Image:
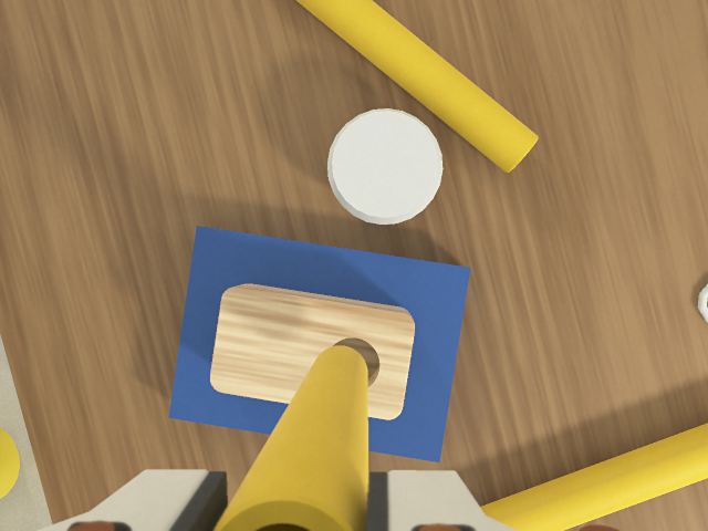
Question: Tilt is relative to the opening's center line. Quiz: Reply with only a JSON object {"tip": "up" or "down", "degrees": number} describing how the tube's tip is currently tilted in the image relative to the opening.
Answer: {"tip": "down", "degrees": 2}
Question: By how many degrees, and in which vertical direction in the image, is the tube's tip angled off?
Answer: 2° down
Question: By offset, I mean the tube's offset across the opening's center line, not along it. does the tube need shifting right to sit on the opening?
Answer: yes
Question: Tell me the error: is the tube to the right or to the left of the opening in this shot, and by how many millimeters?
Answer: To the left, 4 millimeters
